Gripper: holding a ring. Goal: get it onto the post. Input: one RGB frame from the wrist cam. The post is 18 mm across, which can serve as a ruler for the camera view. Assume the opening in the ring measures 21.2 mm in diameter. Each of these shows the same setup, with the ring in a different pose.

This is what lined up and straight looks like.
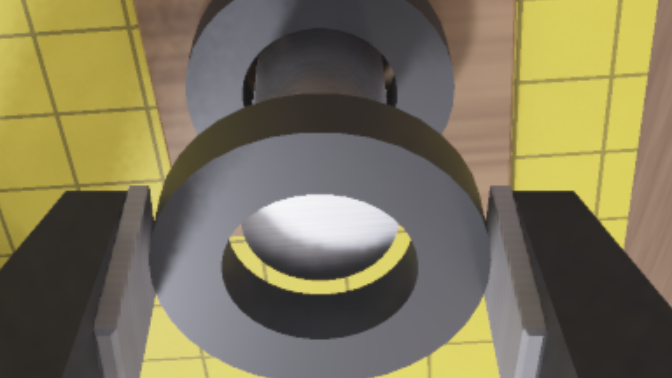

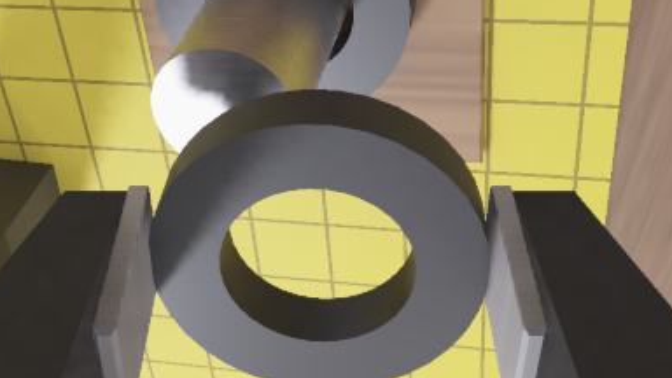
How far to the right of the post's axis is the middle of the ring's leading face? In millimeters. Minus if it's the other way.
15.3
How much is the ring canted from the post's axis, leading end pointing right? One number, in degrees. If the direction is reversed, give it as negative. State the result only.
-6
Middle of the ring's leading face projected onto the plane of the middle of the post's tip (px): (335, 185)

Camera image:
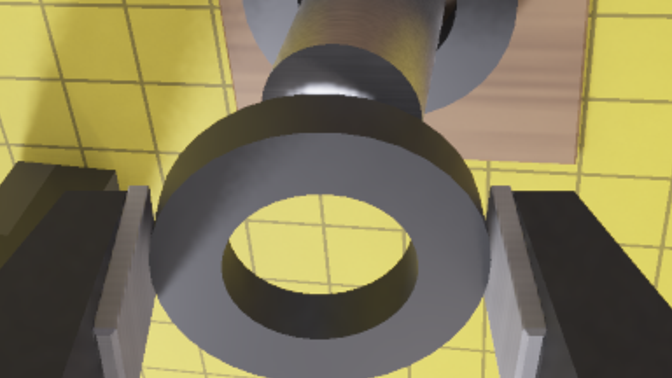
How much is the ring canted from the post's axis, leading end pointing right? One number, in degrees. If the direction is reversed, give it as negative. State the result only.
-11
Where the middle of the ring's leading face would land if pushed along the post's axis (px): (327, 200)

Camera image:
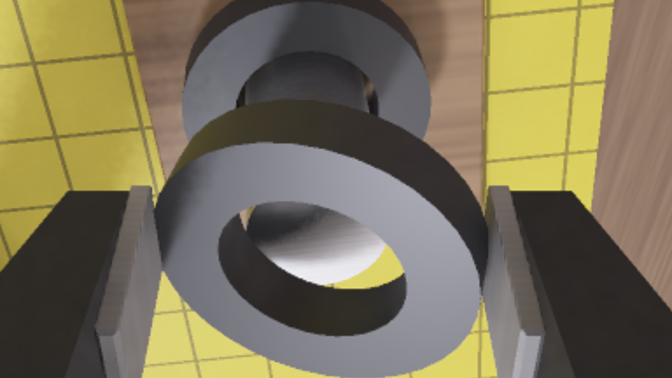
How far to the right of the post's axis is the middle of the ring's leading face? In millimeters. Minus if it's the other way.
1.2
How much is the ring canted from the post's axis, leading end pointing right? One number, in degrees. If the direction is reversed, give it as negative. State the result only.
19
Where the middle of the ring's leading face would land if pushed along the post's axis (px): (323, 183)

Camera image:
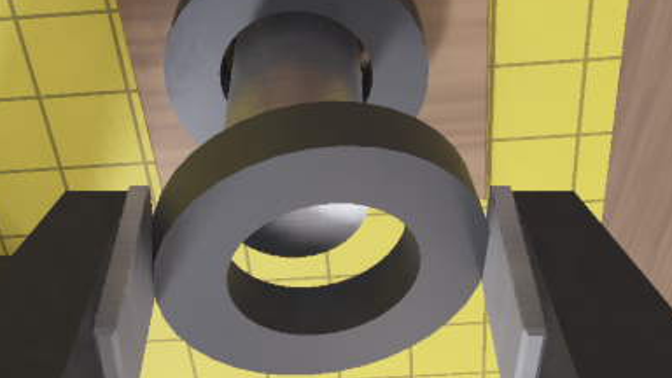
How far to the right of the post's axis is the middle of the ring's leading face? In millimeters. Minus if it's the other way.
2.8
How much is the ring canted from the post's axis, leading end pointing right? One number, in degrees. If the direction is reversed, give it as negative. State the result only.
-8
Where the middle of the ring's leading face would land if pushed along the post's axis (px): (315, 204)

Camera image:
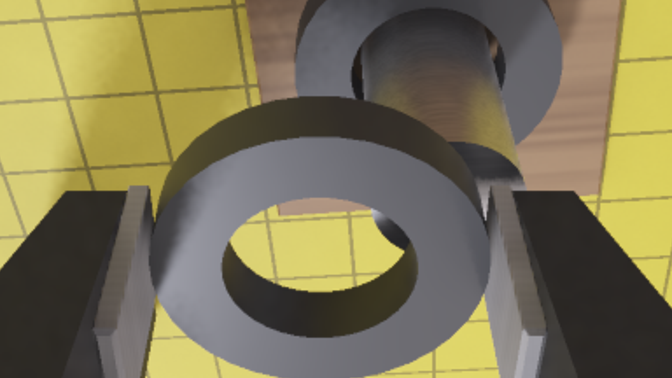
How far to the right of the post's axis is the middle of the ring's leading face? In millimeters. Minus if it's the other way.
-14.9
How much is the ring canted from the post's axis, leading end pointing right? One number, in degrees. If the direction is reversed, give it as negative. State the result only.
0
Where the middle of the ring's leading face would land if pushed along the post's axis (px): (319, 209)

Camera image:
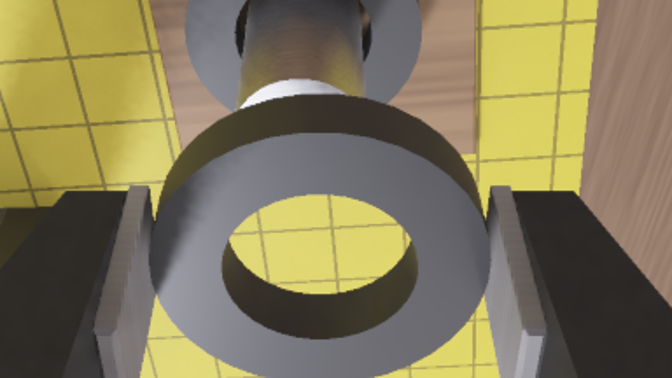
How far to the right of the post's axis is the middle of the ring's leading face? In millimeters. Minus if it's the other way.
2.5
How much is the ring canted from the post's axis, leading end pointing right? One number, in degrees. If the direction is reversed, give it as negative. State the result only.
0
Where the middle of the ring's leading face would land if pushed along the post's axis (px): (319, 123)
